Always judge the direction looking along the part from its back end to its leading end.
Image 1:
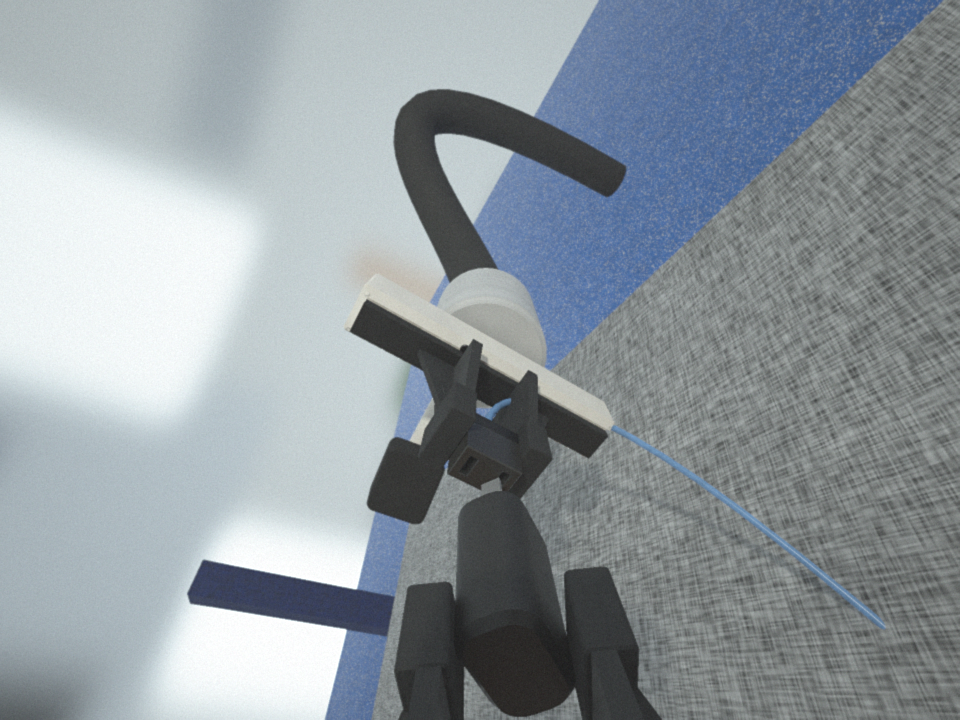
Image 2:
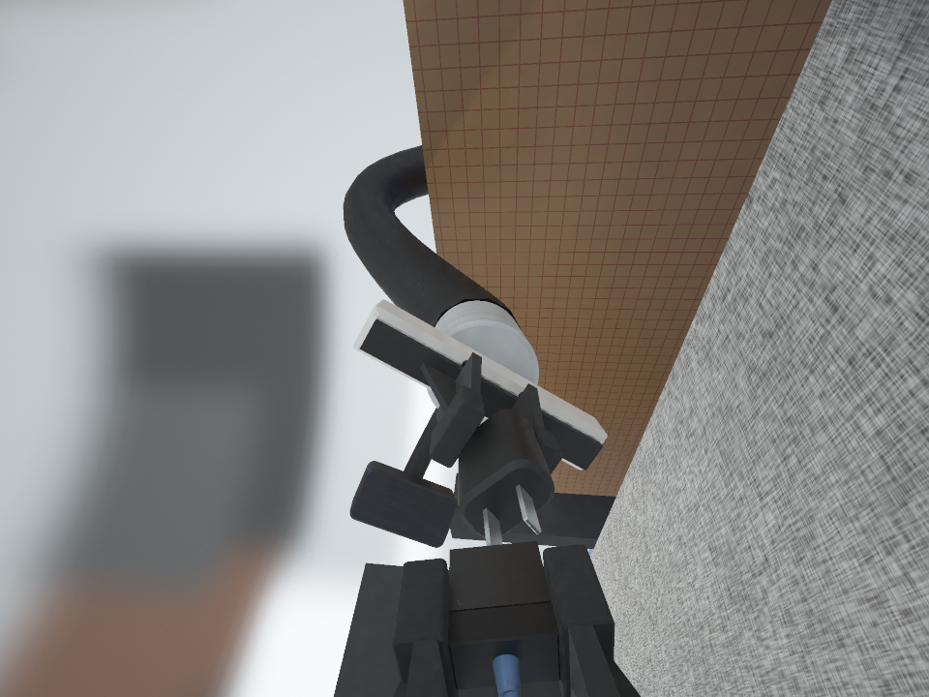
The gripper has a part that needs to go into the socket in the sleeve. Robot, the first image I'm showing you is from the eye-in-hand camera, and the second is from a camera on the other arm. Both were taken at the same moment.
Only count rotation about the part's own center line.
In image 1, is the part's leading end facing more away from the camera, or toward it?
Away
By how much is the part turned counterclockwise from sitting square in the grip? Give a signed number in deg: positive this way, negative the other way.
20
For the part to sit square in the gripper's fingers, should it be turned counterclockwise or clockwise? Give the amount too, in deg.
Clockwise, 20 degrees
